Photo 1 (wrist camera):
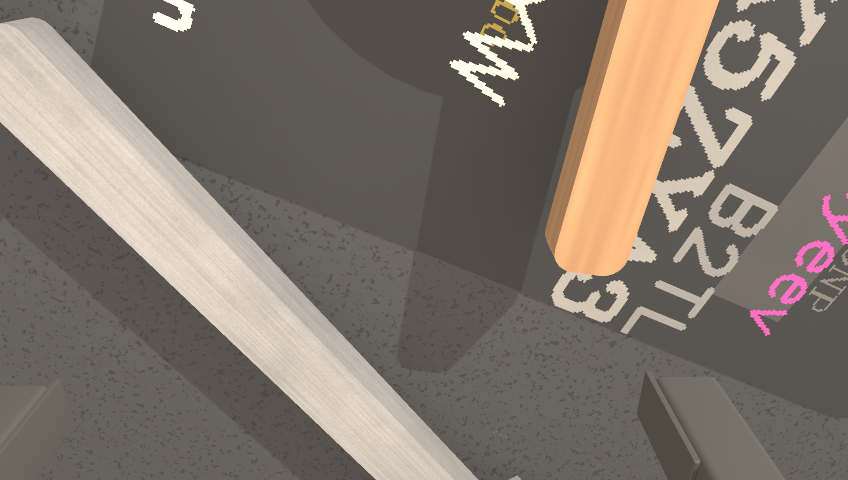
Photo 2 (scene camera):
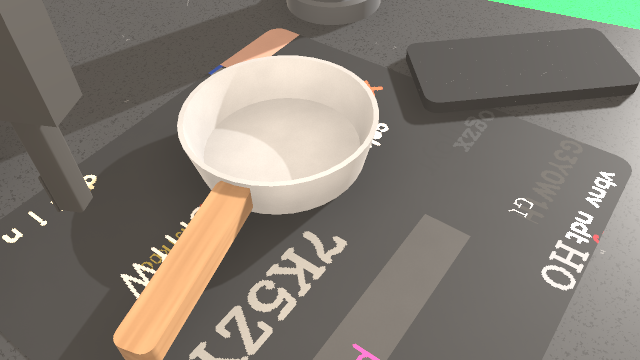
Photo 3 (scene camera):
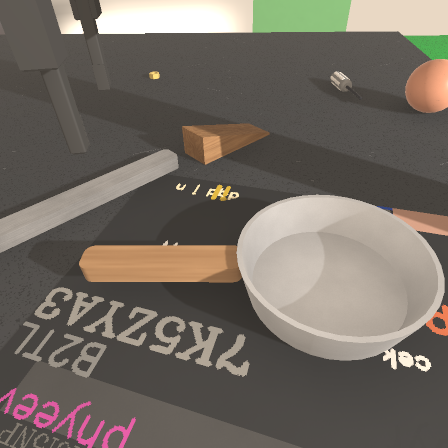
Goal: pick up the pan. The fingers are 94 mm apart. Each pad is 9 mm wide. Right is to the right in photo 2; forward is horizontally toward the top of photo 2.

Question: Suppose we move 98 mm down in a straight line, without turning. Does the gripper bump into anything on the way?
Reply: Yes
